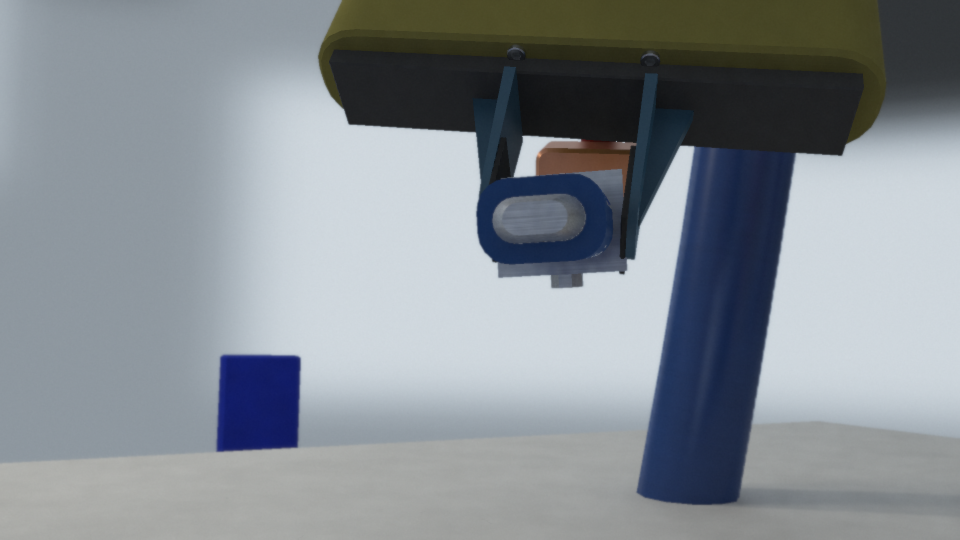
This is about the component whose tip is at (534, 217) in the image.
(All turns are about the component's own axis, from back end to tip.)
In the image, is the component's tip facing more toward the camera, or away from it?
Toward
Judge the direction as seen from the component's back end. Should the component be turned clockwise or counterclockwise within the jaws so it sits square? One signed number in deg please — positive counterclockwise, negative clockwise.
8
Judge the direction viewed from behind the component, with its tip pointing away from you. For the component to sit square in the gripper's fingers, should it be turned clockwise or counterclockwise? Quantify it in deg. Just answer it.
Counterclockwise, 8°
